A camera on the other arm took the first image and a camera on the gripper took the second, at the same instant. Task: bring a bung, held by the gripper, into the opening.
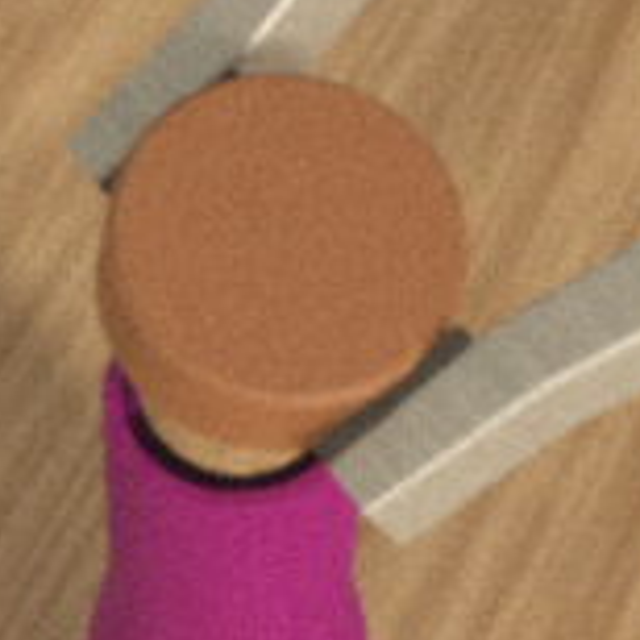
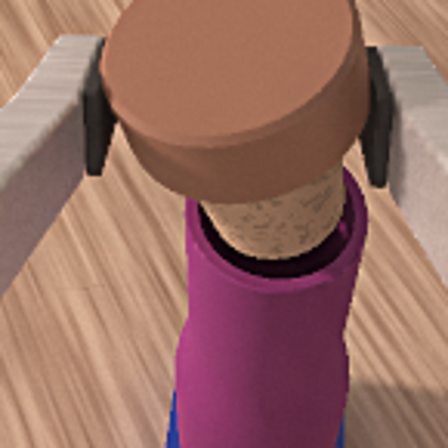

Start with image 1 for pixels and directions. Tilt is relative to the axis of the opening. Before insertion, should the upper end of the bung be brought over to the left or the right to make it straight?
left

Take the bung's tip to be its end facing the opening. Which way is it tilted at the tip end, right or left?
left

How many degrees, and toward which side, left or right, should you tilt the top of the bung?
7 degrees, left

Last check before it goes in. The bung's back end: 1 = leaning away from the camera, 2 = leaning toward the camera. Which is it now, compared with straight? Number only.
2

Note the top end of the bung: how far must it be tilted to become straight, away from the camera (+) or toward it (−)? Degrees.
11°

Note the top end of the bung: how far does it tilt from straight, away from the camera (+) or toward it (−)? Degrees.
-11°
